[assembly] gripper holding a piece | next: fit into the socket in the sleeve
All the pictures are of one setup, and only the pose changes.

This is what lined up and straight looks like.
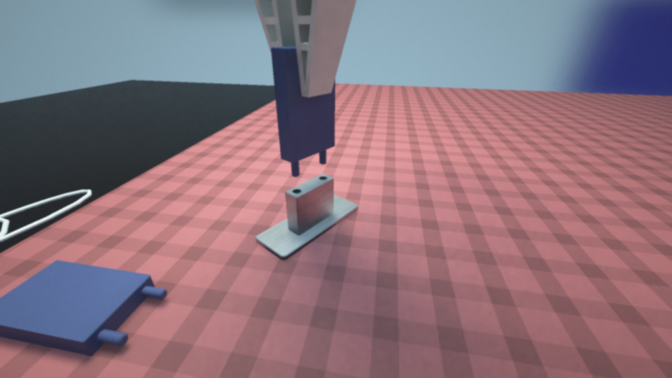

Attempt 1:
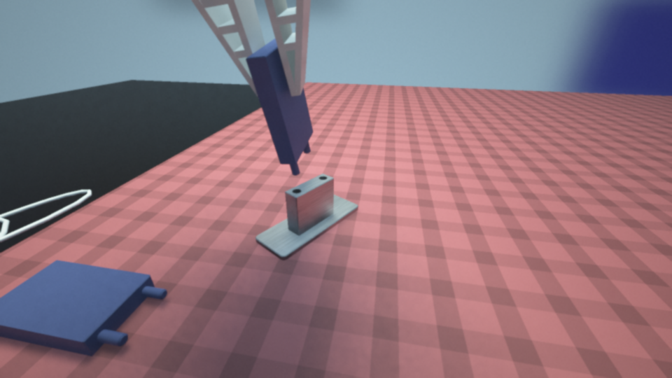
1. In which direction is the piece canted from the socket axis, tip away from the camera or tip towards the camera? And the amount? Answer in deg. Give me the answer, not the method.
9° away

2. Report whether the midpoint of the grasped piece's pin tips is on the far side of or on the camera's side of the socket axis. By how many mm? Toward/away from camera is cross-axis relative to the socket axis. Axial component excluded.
5.3 mm to the far side

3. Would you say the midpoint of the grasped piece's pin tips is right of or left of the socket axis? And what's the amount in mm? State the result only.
4.5 mm left

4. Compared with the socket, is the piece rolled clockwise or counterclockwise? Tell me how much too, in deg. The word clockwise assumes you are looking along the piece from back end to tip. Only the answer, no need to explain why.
28° counterclockwise

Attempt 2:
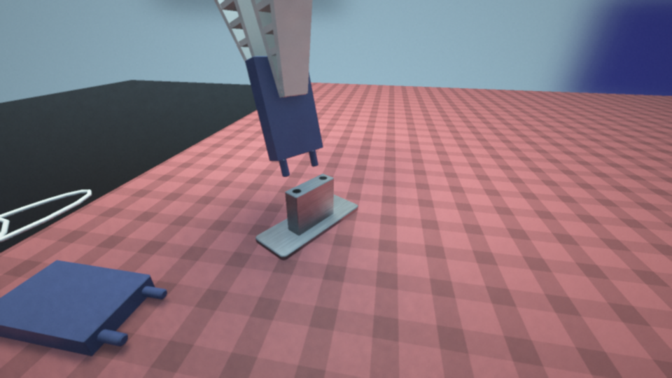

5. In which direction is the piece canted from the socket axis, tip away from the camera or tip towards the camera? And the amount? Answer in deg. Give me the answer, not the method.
14° towards

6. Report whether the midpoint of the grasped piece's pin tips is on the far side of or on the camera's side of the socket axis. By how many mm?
6.0 mm to the far side

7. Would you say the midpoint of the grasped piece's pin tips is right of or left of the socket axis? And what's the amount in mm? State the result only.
5.2 mm left

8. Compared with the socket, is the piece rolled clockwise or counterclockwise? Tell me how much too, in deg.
4° clockwise

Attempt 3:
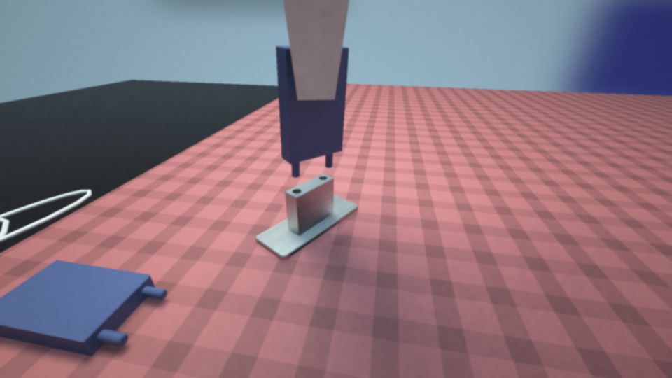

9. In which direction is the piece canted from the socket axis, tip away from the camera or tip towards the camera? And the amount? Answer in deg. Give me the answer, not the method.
2° away

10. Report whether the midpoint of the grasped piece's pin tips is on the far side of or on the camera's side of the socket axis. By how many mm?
3.6 mm to the camera's side

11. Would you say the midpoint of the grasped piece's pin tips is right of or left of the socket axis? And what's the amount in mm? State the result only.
1.7 mm right

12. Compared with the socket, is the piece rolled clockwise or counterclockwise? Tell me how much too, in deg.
13° clockwise

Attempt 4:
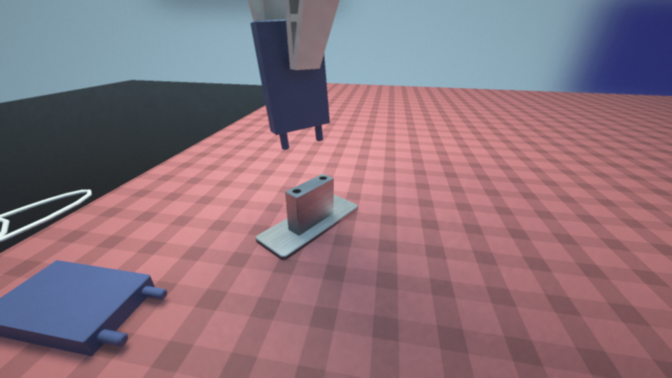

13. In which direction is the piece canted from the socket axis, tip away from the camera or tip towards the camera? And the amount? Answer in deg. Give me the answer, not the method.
1° towards

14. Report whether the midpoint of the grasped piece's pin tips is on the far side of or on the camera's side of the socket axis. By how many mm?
11.1 mm to the far side

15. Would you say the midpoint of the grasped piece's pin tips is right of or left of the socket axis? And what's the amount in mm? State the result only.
3.4 mm left

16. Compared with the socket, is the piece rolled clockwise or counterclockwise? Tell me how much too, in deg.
20° clockwise

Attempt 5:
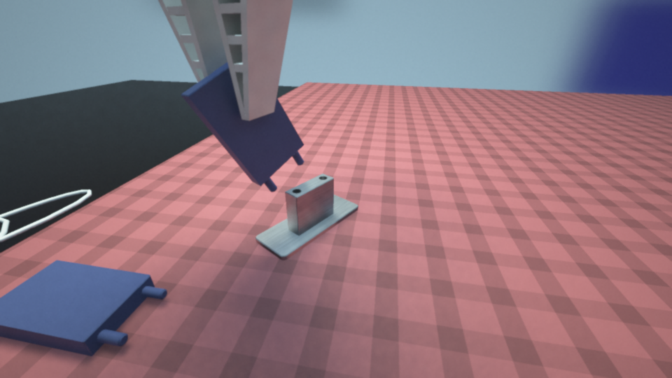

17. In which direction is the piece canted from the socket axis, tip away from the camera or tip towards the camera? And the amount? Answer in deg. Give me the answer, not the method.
12° away

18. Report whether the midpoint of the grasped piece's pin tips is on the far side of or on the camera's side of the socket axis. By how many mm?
2.6 mm to the camera's side

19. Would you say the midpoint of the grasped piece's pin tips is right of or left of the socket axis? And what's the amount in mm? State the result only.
13.1 mm left

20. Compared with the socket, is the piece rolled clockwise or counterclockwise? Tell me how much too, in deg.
5° clockwise

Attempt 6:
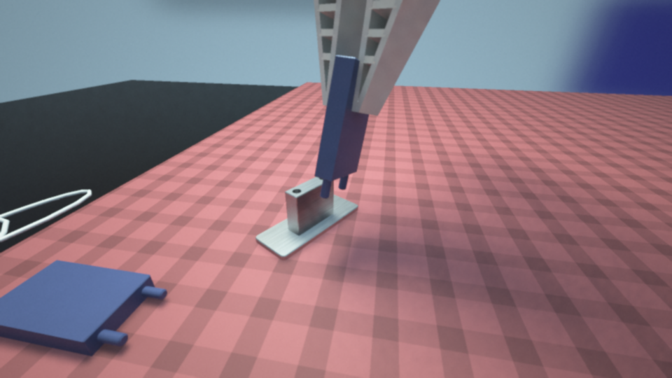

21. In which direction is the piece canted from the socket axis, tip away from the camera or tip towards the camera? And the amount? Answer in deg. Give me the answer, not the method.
12° towards

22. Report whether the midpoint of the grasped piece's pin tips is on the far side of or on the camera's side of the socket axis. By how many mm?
20.7 mm to the camera's side

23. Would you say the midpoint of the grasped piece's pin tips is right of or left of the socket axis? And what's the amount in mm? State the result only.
13.2 mm right

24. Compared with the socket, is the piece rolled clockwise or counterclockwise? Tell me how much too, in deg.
14° counterclockwise

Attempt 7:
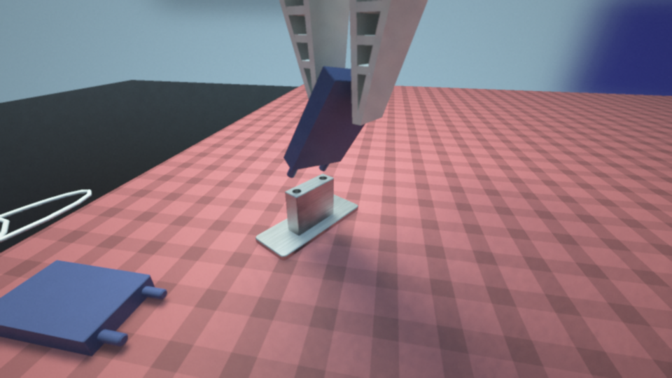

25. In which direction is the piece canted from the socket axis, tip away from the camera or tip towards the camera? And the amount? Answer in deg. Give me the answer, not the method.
22° away

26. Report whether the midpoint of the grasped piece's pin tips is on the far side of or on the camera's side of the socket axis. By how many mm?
2.9 mm to the camera's side

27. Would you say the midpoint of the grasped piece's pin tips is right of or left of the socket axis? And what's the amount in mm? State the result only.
1.9 mm left

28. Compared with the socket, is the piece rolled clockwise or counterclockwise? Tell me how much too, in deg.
11° clockwise
